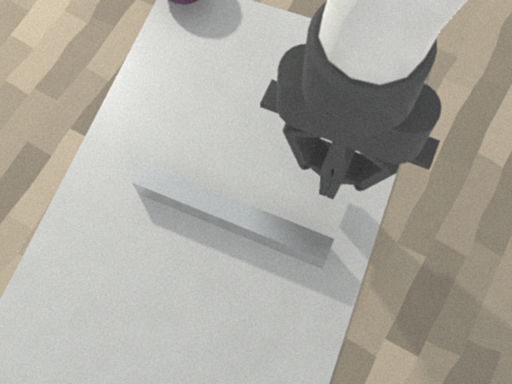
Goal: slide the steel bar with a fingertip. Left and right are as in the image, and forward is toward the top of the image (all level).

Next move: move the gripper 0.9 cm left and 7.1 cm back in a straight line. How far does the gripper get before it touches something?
About 3.1 cm
